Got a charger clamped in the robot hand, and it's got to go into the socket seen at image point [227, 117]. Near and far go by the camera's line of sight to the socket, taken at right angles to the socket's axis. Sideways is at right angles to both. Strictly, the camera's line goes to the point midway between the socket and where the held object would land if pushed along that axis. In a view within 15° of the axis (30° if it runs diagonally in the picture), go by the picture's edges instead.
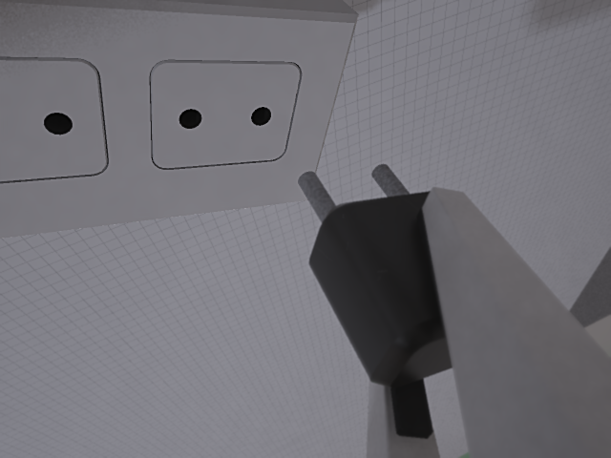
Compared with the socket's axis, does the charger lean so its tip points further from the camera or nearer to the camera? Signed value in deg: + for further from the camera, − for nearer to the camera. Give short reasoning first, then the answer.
If it were straight, the charger would be seen about 49° from end-on
It's seen about 50° from end-on
Its rear end leans 50 - 49 = 1° further from the camera, so its tip points nearer to the camera
So: -1
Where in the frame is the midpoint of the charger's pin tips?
(344, 173)
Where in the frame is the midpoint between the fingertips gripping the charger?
(411, 256)
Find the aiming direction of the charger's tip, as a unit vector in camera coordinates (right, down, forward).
[-0.40, -0.71, 0.58]
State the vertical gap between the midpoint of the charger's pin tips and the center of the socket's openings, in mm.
33.2 mm
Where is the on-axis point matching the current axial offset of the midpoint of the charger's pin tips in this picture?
(271, 199)
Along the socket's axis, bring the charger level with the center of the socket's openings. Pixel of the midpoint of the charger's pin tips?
(289, 98)
